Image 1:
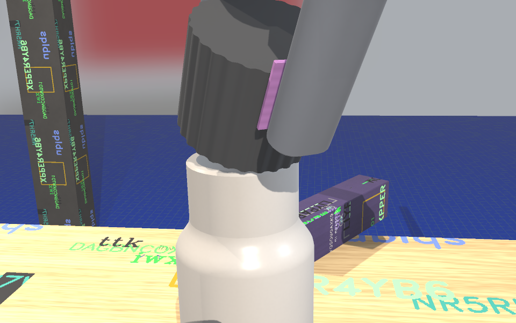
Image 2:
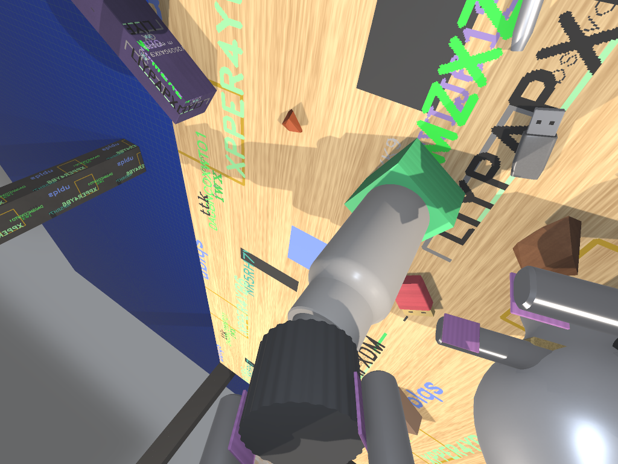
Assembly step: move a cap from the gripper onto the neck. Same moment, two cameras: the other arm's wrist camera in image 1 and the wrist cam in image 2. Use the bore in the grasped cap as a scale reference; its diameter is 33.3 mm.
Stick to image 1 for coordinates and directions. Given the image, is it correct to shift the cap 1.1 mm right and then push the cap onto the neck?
No. That move goes the wrong way. Swing the cap's tail end 12 degrees left and 27 degrees farther from the camera, pivoting on its leading end. Shift the cap 1.1 mm left. Then push it straight on.
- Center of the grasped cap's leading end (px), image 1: x=245, y=125
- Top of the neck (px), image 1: x=242, y=157
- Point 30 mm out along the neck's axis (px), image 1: x=239, y=52
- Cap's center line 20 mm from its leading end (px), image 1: x=259, y=65
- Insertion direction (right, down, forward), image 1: [0.02, 0.96, 0.26]
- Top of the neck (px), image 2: x=319, y=336
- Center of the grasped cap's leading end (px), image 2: x=308, y=354
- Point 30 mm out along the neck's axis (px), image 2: x=277, y=404
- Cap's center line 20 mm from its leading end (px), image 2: x=304, y=406
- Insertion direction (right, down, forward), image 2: [0.51, -0.57, 0.65]
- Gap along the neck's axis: 9.5 mm
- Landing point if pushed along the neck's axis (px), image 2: x=320, y=335
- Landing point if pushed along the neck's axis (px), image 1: x=246, y=157
